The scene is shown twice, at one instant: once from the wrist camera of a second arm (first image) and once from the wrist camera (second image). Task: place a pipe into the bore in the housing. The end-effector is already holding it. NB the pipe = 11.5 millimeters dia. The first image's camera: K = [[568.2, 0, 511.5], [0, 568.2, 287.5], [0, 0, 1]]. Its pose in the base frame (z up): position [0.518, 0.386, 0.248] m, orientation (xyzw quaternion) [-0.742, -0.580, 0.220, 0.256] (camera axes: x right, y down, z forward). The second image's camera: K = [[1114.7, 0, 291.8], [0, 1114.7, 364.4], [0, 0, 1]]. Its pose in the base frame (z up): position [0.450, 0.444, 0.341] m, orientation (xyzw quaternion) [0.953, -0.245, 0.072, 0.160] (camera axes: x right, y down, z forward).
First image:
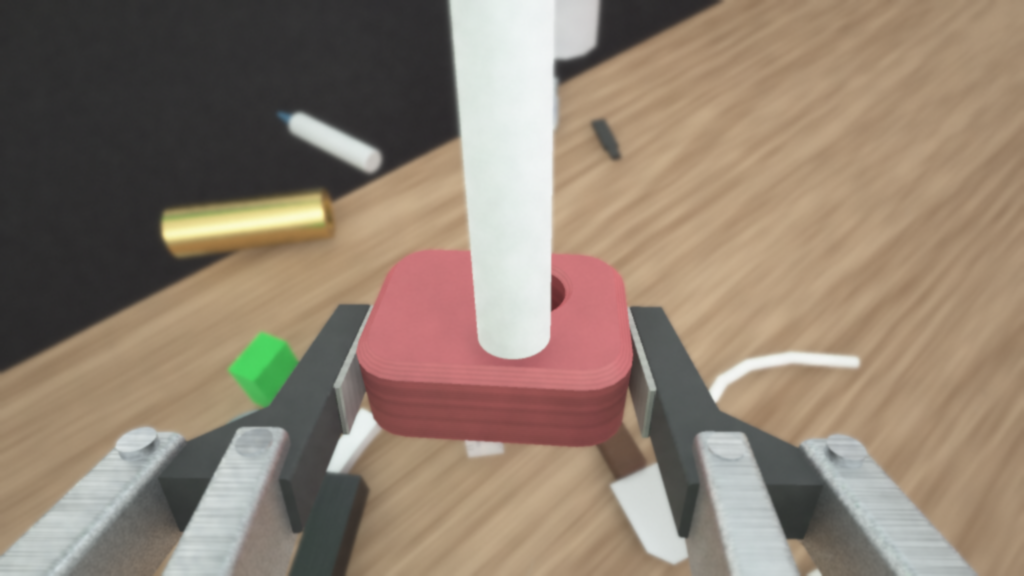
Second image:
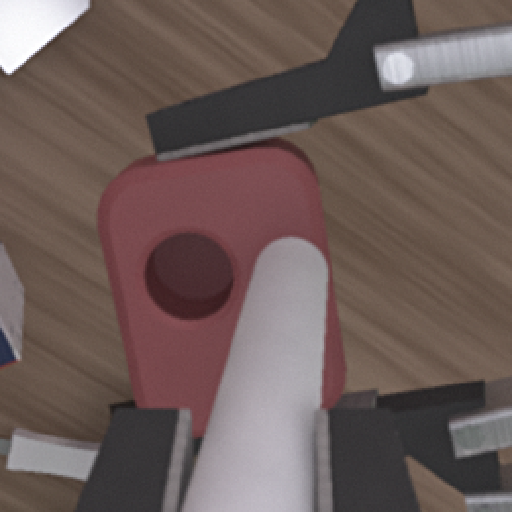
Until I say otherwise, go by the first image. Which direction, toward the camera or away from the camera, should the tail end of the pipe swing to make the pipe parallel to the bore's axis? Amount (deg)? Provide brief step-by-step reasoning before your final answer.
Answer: If it were straight, the pipe would be seen about 47° from end-on
It's seen about 50° from end-on
Its tail end leans 50 - 47 = 3° away from the camera, so its tip points toward the camera
Final answer: toward, 3°

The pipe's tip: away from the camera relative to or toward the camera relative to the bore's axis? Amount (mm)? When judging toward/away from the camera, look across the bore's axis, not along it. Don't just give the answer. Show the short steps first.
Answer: The first image: tip at (514, 334), bore at (526, 286)
The second image: tip at (291, 273), bore at (188, 278)
Let g be the gap along the axis, d the offset away from the first image's camera, and s the offset to the right in the first image
s ≈ -2.2 mm
In the first image it looks -7.8 mm out along the axis: 0.79 g + 0.61 d + 0.01 s = -7.8
In the second image it looks 14.8 mm across the axis (right is positive): -0.83 d - 0.56 s = 14.8
Solving: g = 2.8 mm, d = -16.3 mm
Final answer: toward, 16.3 mm

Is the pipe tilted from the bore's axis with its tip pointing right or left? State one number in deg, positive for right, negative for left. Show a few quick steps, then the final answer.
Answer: Tip at (514, 334)
30 mm back along its center line: (507, 155)
If it were straight, that would be at (511, 160)
The difference has a component of 4.0 px left
At about 7.81 px/mm, that's 4.0 / 7.81 = 0.5 mm
Its tail end leans asin(0.5 / 30) = 1° that way, so its tip points right
Final answer: +1

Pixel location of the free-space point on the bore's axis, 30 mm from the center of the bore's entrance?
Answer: (527, 130)

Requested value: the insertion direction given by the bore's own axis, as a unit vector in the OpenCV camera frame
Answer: [0.01, 0.79, 0.62]

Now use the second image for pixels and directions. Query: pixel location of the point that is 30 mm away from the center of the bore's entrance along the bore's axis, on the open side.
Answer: (169, 331)

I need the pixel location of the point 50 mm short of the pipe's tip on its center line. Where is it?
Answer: (271, 386)

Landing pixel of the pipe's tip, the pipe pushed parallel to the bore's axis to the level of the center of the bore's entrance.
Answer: (291, 269)

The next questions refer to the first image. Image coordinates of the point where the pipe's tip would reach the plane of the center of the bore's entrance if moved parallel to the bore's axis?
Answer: (514, 347)

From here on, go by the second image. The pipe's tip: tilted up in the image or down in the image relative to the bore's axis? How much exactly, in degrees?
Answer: up, 2°

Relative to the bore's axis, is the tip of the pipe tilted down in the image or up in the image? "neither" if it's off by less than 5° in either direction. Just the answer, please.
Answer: neither
